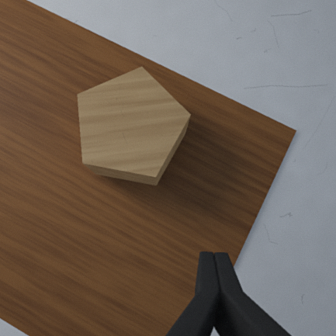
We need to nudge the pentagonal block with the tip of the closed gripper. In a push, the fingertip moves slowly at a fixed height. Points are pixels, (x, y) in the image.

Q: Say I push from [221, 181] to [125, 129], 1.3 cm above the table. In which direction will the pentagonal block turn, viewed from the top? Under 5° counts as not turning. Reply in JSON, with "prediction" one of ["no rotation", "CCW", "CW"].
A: {"prediction": "no rotation"}
